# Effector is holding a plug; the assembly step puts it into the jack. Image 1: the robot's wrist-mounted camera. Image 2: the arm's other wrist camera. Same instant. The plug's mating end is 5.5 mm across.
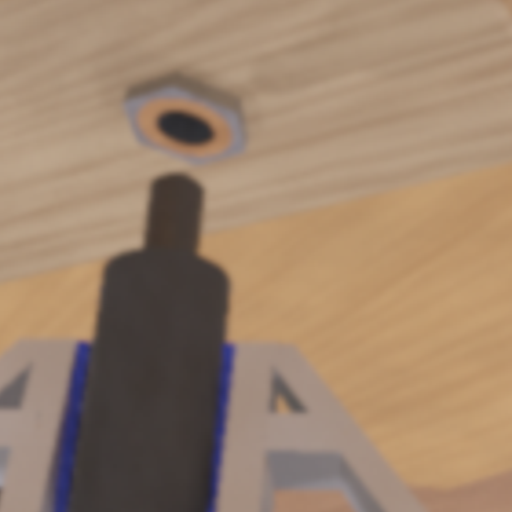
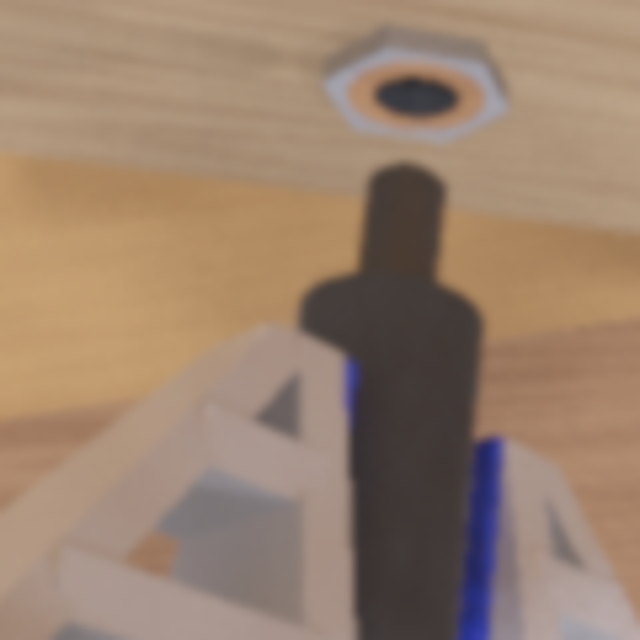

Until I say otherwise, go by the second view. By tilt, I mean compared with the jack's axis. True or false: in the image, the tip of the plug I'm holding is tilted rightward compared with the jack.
True

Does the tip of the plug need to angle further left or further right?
Further left

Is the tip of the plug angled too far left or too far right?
Too far right

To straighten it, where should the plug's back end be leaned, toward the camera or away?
It should be leaned away from the camera.

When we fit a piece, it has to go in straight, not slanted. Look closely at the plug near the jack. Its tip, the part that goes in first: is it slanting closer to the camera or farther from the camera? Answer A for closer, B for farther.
B

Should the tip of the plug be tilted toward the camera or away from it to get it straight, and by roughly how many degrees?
Toward the camera, 5°
